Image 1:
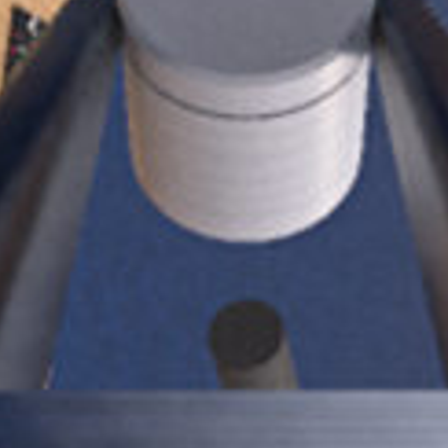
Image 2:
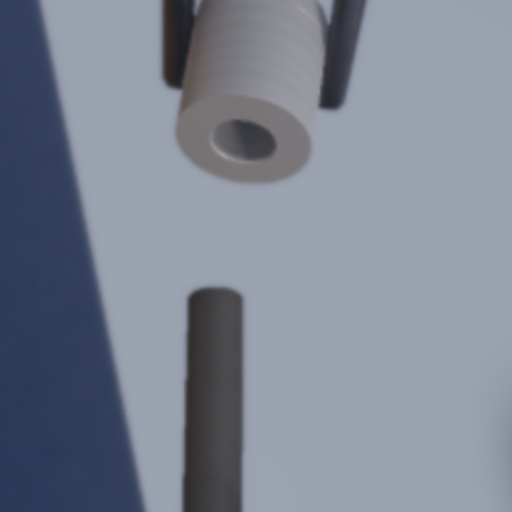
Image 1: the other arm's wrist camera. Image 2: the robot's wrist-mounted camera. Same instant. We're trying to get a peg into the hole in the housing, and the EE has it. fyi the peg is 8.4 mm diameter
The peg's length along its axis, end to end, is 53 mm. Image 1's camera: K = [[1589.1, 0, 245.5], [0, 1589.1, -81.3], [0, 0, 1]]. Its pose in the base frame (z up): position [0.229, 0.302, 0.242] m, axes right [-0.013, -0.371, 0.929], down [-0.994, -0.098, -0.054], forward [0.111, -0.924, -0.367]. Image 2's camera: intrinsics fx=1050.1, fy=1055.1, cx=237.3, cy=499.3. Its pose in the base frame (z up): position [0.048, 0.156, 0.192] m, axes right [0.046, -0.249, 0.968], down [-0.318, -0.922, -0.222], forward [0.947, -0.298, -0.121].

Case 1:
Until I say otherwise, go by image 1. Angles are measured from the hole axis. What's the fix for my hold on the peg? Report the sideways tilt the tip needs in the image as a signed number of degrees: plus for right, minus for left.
7.4°

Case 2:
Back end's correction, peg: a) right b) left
b

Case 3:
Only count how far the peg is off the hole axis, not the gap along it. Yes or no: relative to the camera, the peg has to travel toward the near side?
No
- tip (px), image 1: (245, 333)
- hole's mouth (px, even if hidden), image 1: (246, 141)
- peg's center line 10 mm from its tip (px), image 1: (257, 375)
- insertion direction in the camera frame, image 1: [0.00, -0.68, -0.73]
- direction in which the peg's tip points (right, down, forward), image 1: [-0.13, -0.67, -0.74]
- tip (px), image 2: (215, 299)
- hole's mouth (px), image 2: (243, 142)
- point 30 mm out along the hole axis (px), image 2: (216, 309)
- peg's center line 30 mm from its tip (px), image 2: (212, 495)
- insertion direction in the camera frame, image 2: [0.14, -0.94, 0.31]
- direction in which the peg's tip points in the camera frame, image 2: [0.01, -0.96, 0.29]
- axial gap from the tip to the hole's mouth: 30.5 mm
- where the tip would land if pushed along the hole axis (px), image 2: (243, 126)
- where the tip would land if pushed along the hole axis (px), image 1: (245, 175)
